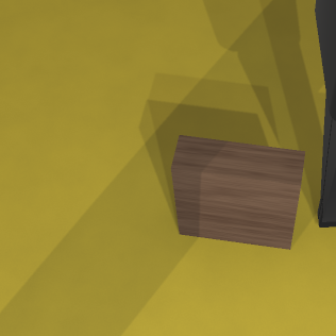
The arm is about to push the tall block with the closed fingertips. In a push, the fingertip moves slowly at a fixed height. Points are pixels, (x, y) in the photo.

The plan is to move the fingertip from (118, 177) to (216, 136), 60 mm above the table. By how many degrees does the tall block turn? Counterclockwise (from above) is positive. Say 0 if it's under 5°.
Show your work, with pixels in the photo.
In the photo, it goes mostly right.
The center of mass is at (238, 195). Projected to the push's height, it's at (238, 167).
The push's line passes above the center of mass.
Pushing right, above the center of mass, turns it clockwise.
Answer: -27
